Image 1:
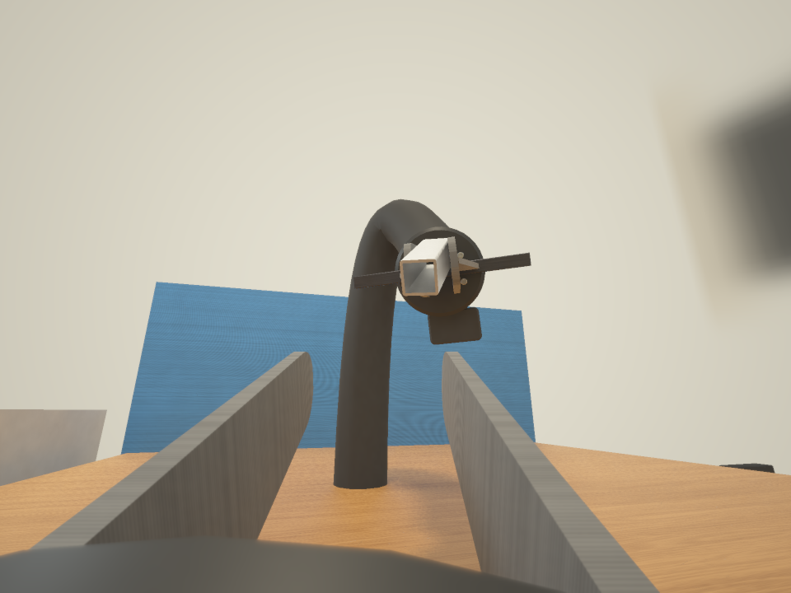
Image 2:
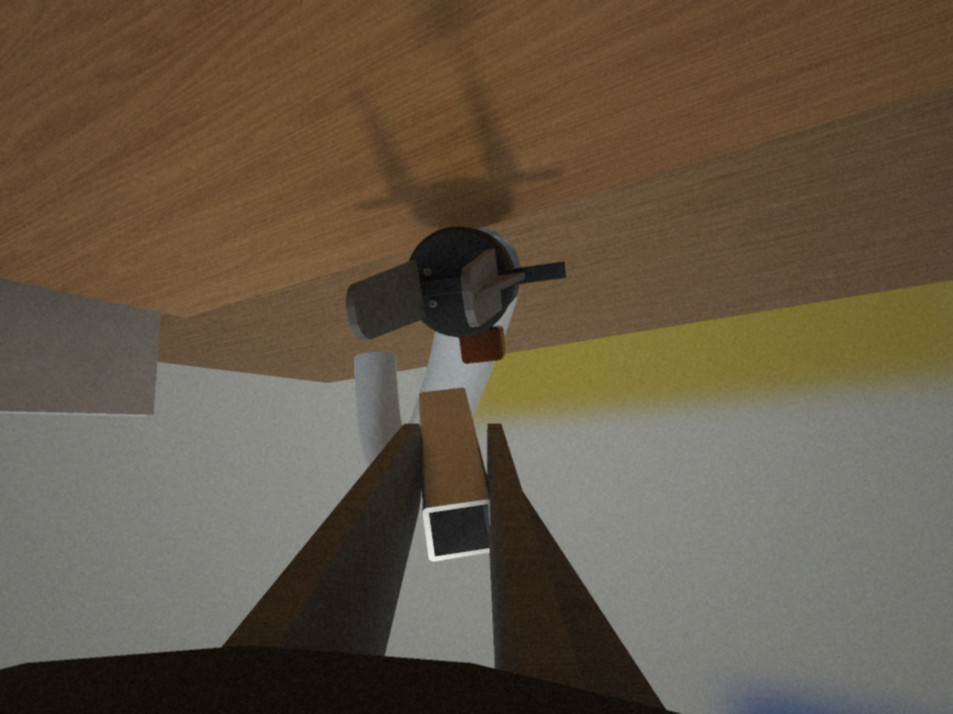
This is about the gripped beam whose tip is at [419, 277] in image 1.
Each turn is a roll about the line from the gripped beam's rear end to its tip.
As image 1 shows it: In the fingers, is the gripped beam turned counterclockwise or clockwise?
Clockwise
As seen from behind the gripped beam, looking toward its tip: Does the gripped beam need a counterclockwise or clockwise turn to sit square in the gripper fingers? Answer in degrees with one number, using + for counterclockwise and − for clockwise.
-3.6
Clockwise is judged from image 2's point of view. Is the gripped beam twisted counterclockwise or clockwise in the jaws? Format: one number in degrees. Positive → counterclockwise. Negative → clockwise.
3.6
